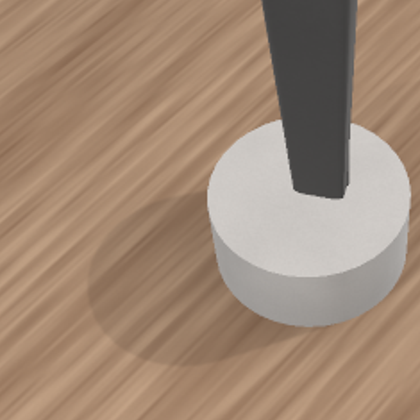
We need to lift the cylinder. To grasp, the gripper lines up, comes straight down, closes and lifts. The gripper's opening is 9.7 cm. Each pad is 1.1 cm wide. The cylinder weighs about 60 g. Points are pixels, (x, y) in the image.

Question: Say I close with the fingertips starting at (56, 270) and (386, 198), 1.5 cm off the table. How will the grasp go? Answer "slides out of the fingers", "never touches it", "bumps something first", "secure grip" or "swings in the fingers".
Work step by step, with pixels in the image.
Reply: Way in: a finger hits the cylinder at (384, 161).
Answer: bumps something first
